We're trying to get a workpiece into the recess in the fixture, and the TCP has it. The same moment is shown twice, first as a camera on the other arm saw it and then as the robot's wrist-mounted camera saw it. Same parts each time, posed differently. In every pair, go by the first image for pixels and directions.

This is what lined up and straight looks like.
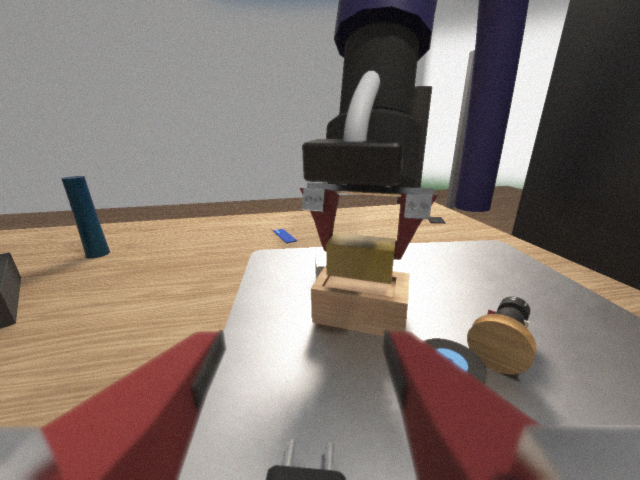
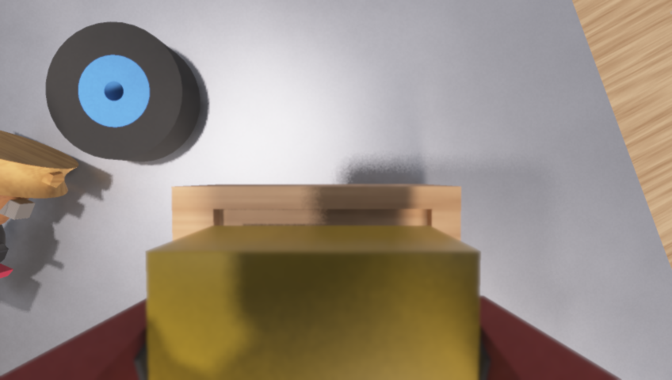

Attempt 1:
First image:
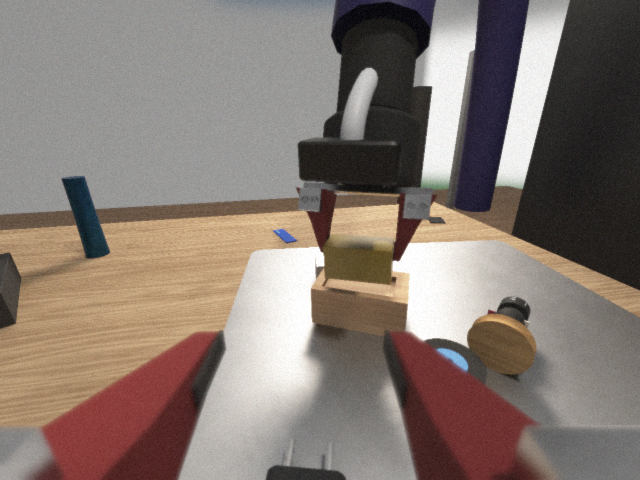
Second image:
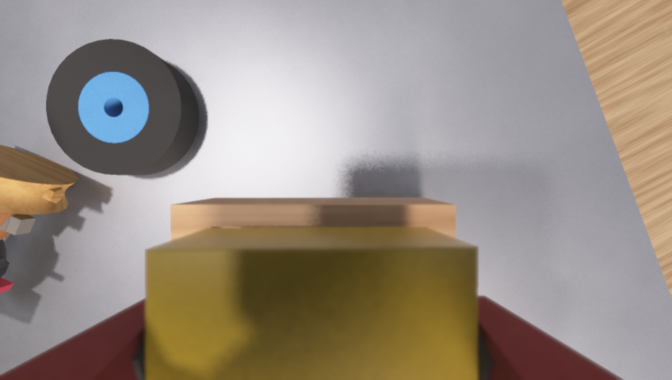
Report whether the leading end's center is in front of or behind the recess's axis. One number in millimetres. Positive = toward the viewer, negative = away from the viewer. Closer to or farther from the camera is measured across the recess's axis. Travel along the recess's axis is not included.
+4.3

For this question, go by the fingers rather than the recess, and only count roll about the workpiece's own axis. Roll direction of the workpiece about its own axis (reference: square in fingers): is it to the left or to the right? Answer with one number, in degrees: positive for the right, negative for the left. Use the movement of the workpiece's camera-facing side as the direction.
0

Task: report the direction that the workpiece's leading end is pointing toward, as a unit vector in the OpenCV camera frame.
[0.06, 0.92, 0.38]
